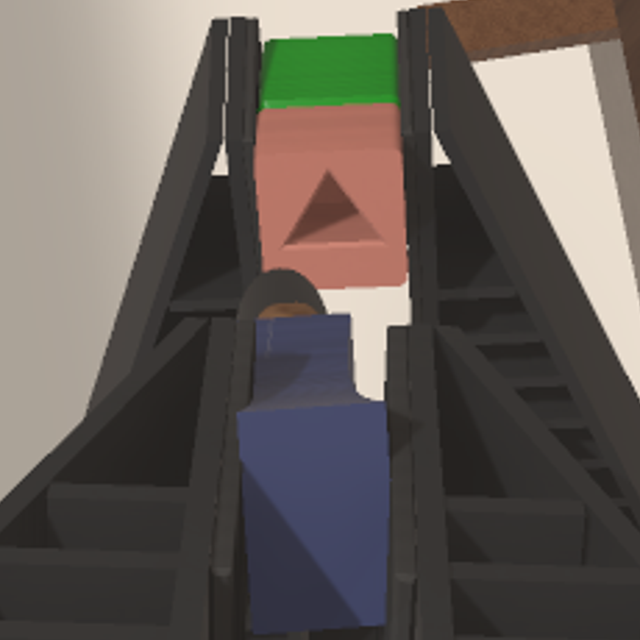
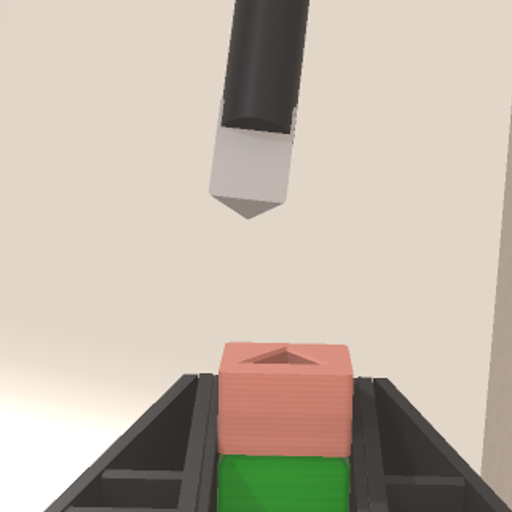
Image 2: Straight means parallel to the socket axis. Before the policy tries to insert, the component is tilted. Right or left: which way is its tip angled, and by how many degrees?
Left, 5 degrees
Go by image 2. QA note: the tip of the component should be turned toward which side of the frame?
Right
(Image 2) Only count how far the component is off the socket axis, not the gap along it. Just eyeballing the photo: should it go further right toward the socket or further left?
It should go further right.
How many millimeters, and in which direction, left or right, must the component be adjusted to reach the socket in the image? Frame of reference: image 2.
4.3 mm, right
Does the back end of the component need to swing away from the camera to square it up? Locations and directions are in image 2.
No
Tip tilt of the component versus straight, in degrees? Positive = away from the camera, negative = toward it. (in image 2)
-25°
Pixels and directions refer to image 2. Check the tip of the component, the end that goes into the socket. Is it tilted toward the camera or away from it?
Toward the camera
